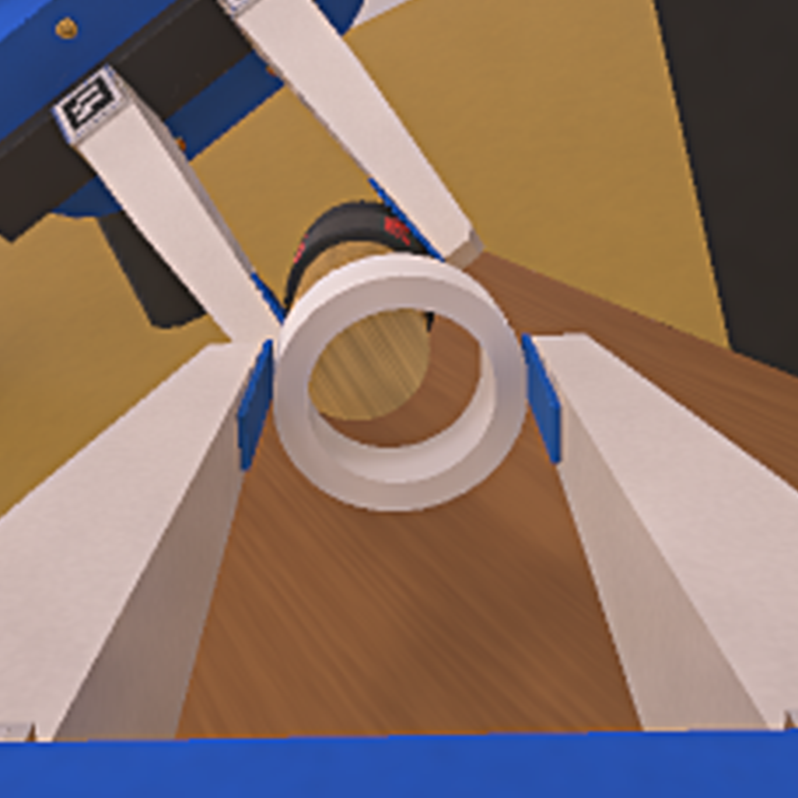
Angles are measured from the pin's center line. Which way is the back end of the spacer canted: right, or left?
It's canted right.
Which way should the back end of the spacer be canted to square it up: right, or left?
It should be canted left.
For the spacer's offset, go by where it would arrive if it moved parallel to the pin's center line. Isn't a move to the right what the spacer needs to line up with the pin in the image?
No
